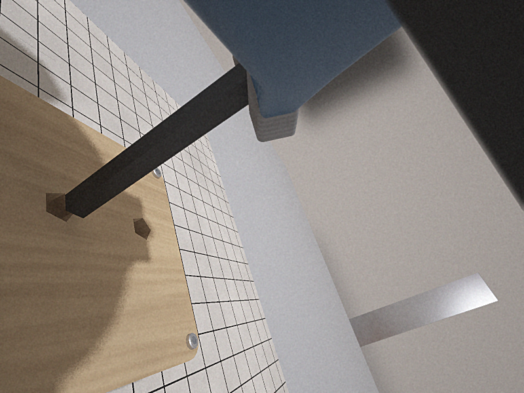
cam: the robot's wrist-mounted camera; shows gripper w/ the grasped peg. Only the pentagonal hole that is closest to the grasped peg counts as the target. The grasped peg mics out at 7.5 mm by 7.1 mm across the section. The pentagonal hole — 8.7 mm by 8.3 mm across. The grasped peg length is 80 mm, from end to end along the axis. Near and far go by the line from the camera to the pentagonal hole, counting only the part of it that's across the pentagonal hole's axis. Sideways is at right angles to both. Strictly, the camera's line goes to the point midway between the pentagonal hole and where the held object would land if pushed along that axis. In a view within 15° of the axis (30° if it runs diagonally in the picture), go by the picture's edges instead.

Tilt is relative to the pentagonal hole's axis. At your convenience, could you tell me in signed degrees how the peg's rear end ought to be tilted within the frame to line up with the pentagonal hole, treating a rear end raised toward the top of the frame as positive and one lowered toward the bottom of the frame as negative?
-4.9°
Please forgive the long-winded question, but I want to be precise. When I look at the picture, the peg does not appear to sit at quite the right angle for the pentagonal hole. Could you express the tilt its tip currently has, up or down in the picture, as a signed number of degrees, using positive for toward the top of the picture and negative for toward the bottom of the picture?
-4.9°
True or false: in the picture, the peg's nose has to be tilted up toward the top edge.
True
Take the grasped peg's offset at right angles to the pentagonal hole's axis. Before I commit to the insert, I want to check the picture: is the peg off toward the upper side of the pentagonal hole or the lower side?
It's off toward the lower side in the picture.
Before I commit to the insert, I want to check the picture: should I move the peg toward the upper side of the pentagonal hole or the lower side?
Move it toward the upper side in the picture.
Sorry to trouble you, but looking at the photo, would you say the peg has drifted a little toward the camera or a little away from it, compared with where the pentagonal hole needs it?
away
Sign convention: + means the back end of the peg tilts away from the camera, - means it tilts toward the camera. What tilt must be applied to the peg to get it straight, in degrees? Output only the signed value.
+6.6
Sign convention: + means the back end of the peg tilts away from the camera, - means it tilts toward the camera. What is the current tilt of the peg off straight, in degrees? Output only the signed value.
-6.6
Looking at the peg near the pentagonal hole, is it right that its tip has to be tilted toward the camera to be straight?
Yes
